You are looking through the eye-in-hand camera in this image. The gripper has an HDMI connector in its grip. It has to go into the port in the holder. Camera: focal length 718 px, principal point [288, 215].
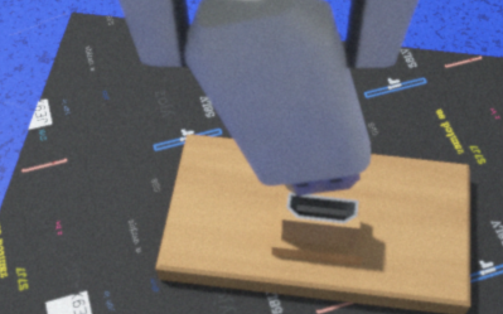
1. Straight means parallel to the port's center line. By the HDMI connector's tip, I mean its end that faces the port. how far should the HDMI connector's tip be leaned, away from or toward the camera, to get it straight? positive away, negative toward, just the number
-6°
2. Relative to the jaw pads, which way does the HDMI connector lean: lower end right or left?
Right
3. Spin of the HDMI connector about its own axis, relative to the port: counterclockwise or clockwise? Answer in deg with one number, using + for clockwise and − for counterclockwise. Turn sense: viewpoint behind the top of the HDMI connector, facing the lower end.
-8
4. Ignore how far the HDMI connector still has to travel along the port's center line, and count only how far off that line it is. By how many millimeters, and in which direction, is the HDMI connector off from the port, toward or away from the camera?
9 mm toward the camera
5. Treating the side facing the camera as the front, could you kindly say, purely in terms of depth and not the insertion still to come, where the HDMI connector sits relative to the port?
In front of it
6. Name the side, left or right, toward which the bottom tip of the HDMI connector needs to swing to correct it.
left
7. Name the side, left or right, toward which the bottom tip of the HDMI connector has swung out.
right
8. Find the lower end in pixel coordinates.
[323, 182]
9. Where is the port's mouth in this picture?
[322, 208]
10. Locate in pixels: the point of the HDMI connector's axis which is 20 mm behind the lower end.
[298, 126]
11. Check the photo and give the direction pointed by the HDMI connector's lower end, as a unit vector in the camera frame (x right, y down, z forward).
[0.24, 0.41, 0.88]
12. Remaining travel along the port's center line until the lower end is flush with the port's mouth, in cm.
2.5 cm
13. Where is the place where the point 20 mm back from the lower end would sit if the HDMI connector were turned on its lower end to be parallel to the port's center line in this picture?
[331, 117]
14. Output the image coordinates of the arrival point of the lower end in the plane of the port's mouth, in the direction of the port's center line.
[315, 243]
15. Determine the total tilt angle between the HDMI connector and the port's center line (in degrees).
16
